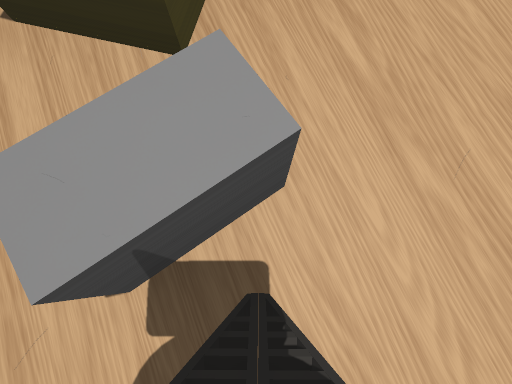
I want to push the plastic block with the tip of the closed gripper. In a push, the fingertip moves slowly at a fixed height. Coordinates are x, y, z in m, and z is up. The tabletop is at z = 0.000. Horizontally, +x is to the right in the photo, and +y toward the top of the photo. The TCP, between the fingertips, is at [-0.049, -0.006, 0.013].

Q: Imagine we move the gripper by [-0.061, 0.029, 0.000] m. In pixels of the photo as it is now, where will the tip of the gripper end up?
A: [128, 235]

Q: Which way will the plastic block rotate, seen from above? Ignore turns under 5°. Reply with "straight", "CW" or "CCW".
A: CW

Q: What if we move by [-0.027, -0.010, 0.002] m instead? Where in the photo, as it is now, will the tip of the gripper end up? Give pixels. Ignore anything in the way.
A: [194, 328]

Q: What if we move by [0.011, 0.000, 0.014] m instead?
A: [285, 305]

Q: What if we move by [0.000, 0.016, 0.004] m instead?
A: [258, 264]
